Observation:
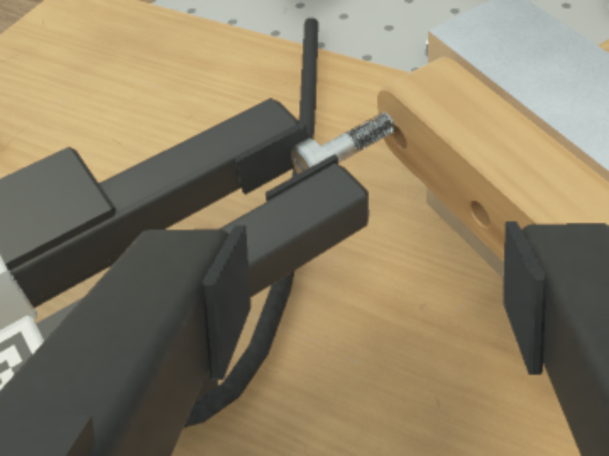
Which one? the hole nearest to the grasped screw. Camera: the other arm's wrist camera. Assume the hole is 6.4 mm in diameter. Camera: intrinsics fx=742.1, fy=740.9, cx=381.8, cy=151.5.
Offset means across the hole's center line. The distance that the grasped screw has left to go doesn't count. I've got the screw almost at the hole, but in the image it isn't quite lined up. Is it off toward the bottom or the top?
top
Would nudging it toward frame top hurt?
Yes
